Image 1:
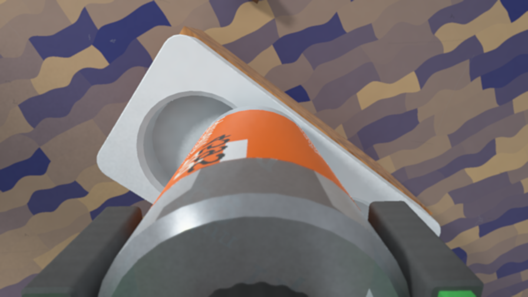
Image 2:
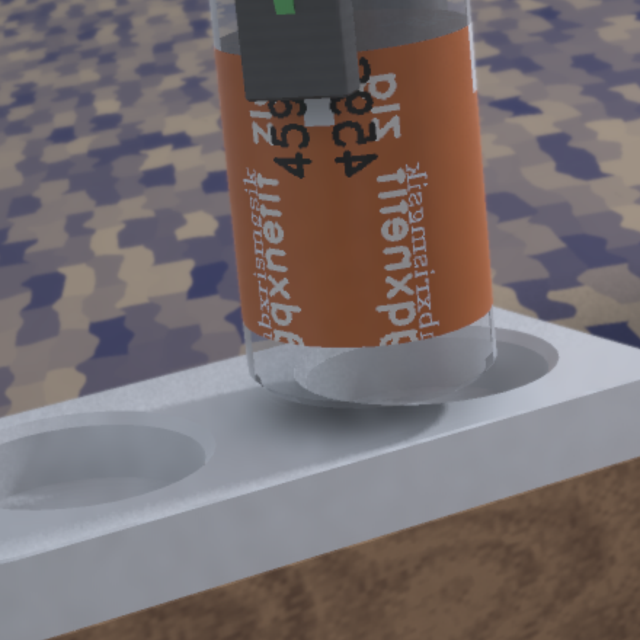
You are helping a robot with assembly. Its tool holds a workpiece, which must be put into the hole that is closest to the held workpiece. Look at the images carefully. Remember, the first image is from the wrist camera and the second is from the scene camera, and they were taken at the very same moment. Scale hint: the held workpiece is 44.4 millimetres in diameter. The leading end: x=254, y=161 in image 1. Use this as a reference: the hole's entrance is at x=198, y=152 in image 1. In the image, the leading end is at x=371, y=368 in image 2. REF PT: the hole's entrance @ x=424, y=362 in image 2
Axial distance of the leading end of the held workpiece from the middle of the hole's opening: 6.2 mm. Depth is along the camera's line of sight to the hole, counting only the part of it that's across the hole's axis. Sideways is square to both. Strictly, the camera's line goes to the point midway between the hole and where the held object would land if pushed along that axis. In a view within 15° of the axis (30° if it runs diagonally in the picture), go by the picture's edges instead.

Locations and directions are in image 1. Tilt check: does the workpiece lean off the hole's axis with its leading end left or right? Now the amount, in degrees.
left, 1 degree

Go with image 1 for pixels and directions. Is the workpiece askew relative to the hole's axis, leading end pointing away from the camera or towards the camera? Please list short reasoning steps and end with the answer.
If it were straight, the workpiece would be seen about 20° from end-on
It's seen about 19° from end-on
Its tail end leans 20 - 19 = 1° towards the camera, so its leading end points away from the camera
Answer: away

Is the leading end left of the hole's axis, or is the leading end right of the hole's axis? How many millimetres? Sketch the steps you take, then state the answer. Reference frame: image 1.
Leading end at x=254, y=161, hole at x=198, y=152
Gap along the axis ≈ 6.2 mm
Pushed straight in, it lands at x=255, y=156
Its miss has a component of 55.0 px right
Scale that way ≈ 2.47 px/mm
Offset = 55.0 / 2.47 = 22.3 mm
Answer: right, 22.3 mm

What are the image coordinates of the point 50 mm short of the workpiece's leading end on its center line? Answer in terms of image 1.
x=255, y=234

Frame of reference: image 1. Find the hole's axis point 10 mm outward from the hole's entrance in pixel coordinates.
x=192, y=161

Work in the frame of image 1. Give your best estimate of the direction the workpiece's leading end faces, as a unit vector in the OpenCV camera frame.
[-0.02, -0.28, 0.96]

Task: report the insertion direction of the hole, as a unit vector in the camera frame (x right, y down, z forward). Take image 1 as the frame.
[0.00, -0.30, 0.95]

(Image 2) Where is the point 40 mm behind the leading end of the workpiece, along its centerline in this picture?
x=352, y=154

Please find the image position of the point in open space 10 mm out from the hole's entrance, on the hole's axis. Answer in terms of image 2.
x=419, y=312

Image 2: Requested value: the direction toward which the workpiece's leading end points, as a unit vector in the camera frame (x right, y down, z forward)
[0.13, 0.97, 0.20]

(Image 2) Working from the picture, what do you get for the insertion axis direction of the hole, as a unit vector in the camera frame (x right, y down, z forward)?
[0.13, 0.98, 0.17]

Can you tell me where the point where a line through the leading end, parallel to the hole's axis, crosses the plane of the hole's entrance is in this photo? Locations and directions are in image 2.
x=374, y=401
